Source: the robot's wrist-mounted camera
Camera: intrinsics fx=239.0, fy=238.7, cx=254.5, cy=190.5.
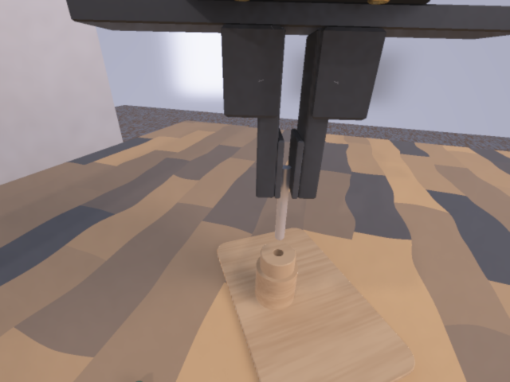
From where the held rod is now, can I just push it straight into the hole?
Yes. It's lined up and straight, so slide it straight in.

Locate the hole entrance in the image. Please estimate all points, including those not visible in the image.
(278, 252)

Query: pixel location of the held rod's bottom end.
(279, 239)

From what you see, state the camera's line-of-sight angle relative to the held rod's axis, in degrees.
51°

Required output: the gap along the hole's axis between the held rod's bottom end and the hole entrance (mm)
8.3 mm

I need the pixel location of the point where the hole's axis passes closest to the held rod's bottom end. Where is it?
(279, 239)

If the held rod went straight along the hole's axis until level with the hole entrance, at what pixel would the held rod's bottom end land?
(278, 252)
